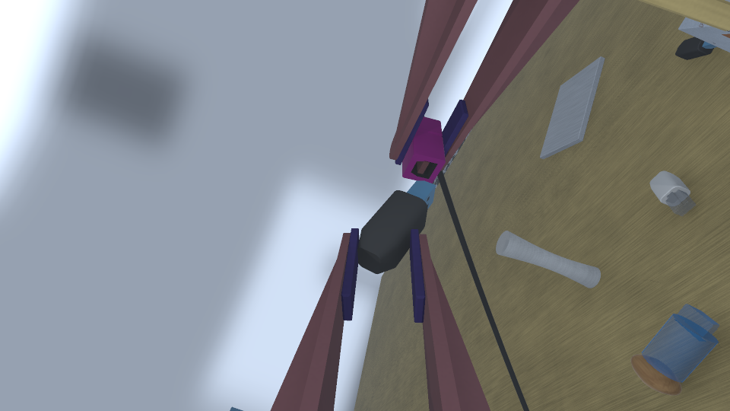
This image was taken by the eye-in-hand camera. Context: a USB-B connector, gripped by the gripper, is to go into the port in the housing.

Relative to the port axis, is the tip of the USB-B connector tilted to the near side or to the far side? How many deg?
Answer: far side, 13 degrees
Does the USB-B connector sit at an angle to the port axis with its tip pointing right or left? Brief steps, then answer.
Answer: Tip at [425, 189]
30 mm back along its center line: [382, 243]
If it were straight, that would be at [430, 262]
The difference has a component of 45.7 px left
At about 3.26 px/mm, that's 45.7 / 3.26 = 14.0 mm
Its back end leans asin(14.0 / 30) = 28° that way, so its tip points right
So: right
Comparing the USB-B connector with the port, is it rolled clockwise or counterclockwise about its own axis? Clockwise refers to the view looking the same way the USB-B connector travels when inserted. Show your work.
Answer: Across its tip, its midline runs from [416, 186] to [434, 193]
Matched to the port, that would run from [416, 184] to [433, 195]
So it's rolled about 18° counterclockwise
So: counterclockwise
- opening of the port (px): [423, 169]
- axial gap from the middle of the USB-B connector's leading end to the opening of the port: 10.1 mm
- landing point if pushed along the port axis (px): [423, 169]
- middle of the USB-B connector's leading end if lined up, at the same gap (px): [424, 189]
